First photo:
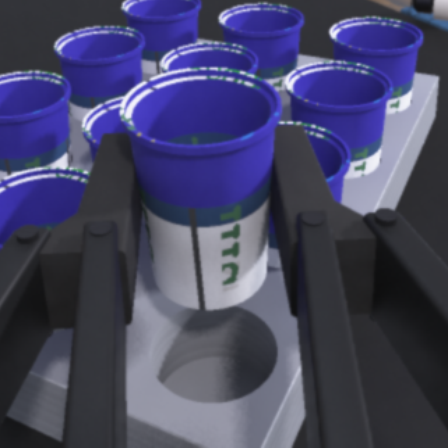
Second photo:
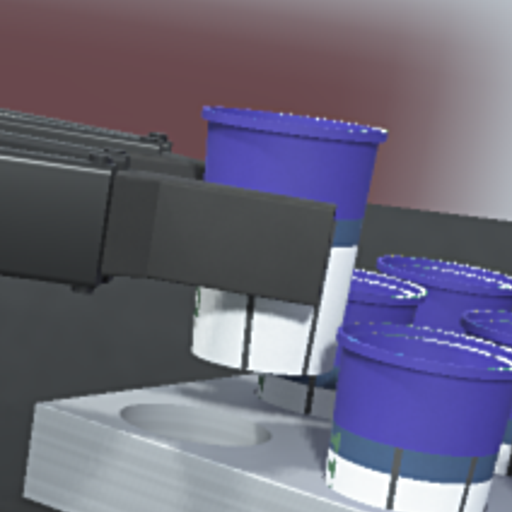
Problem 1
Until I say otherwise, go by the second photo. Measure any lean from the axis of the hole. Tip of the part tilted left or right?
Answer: Right
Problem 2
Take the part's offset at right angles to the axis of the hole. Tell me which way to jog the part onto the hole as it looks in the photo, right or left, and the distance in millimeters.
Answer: Left, 12.0 millimeters
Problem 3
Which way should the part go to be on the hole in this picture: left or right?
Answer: left
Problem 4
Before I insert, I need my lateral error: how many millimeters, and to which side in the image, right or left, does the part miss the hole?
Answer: 12.0 mm, right
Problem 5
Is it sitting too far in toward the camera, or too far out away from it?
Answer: Too far in toward the camera
